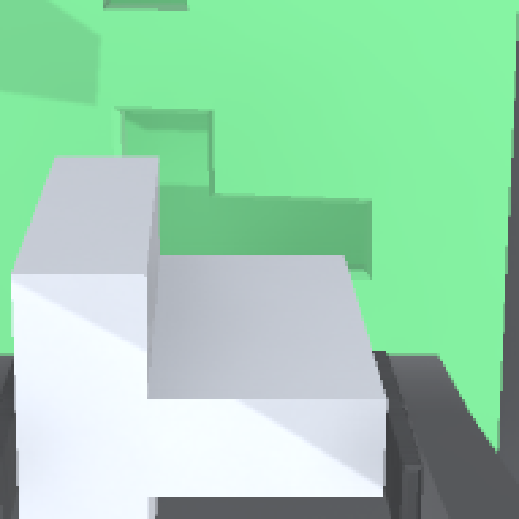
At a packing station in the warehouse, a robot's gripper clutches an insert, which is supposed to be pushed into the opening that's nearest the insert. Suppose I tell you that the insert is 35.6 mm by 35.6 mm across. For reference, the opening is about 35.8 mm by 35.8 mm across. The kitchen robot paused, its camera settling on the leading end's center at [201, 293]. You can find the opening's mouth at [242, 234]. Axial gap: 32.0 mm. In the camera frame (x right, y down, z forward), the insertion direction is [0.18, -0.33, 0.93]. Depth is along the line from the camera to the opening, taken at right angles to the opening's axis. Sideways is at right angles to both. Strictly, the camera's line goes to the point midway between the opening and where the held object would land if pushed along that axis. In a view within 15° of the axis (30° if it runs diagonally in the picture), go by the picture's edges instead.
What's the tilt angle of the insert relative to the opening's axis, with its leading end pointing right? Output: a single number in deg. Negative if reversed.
-8

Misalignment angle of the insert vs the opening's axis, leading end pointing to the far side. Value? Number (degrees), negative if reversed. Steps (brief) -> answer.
Leading end at [201, 293]
30 mm back along its center line: [201, 389]
If it were straight, that would be at [149, 404]
The difference has a component of 32.9 px to the near side
At about 8.24 px/mm, that's 32.9 / 8.24 = 4.0 mm
Its tail end leans asin(4.0 / 30) = 8° that way, so its leading end points to the far side
Final answer: 8

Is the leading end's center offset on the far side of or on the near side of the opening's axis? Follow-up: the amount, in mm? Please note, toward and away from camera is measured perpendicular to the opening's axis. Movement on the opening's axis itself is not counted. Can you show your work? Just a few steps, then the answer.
Leading end at [201, 293], opening at [242, 234]
Gap along the axis ≈ 32.0 mm
Pushed straight in, it lands at [241, 207]
Its miss has a component of 24.5 px to the near side
Scale that way ≈ 6.33 px/mm
Offset = 24.5 / 6.33 = 3.9 mm
Final answer: 3.9 mm to the near side

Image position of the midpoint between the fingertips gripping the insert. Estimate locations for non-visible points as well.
[201, 386]

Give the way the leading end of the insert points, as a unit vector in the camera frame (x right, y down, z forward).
[0.00, -0.27, 0.96]

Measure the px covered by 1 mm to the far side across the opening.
6.3

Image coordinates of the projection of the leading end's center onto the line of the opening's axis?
[202, 325]
